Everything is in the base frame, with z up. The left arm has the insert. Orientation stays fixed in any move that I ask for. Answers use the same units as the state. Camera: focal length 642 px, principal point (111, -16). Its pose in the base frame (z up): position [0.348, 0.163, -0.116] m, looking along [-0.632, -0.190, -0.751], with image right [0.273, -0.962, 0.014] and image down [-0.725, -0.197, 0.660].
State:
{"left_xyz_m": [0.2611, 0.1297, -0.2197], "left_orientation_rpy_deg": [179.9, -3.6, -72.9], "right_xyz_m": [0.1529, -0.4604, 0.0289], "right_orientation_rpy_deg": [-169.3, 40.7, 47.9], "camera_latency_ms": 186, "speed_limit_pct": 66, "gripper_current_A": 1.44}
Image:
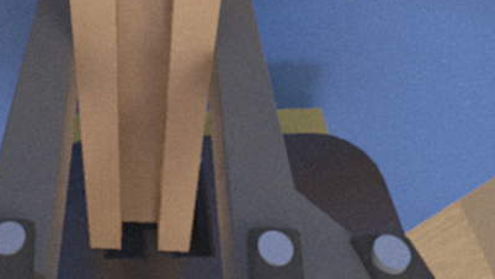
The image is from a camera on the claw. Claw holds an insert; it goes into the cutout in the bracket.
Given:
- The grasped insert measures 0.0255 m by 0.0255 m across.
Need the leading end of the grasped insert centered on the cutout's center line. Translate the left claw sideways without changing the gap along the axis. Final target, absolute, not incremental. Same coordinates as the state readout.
[0.2624, 0.1255, -0.2198]
